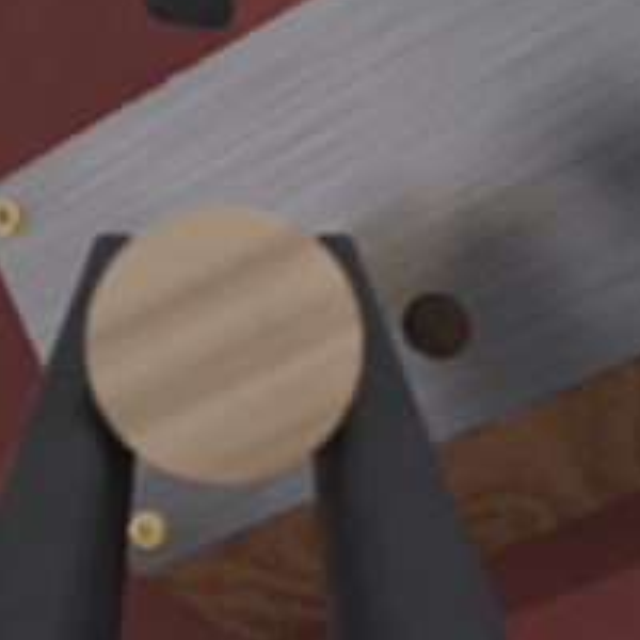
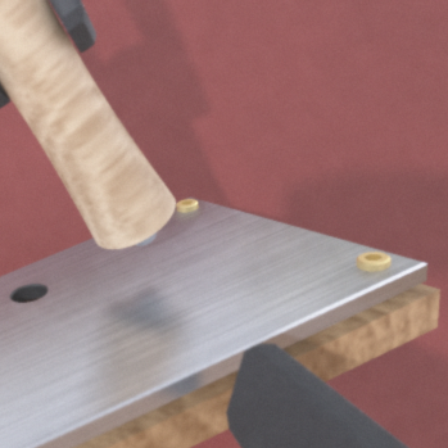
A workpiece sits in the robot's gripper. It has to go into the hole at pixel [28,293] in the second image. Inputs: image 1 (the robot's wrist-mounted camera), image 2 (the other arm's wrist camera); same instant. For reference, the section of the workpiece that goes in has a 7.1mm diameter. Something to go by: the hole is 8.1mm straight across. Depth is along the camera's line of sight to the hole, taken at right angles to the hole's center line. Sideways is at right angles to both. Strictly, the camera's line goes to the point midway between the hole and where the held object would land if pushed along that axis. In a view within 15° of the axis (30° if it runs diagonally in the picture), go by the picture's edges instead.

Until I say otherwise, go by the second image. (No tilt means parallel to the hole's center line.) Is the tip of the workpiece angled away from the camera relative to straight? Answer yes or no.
yes

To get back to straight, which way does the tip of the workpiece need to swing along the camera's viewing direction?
Toward the camera

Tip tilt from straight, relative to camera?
9° away from the camera.

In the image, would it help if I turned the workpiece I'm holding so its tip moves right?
No

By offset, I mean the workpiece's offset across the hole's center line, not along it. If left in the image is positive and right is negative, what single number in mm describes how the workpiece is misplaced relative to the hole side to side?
-26.5 mm

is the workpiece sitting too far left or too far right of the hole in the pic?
too far right
